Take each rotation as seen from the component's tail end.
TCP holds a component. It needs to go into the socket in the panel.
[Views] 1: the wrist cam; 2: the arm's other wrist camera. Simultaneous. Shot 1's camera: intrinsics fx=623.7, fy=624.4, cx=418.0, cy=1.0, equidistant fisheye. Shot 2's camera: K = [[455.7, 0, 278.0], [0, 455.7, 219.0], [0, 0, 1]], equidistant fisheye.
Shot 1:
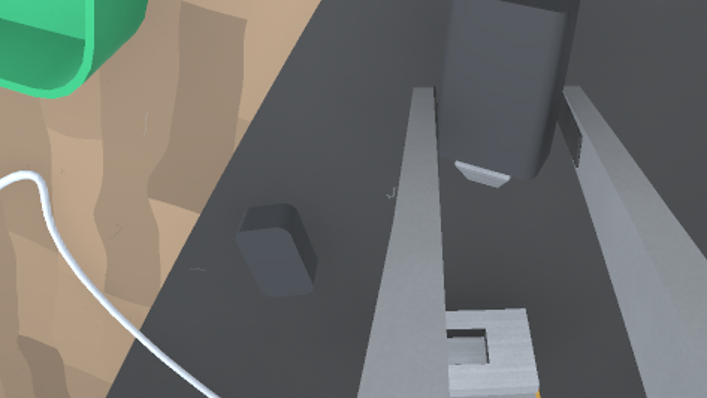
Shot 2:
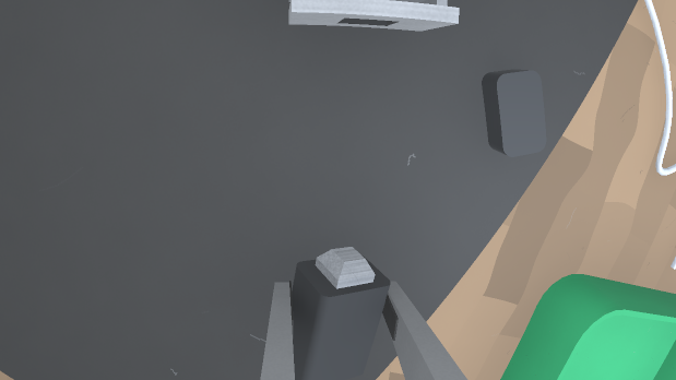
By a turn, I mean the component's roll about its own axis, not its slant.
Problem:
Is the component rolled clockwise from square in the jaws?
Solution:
yes
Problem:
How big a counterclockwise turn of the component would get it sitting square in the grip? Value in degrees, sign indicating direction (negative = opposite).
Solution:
24
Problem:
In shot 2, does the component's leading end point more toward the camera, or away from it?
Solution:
toward
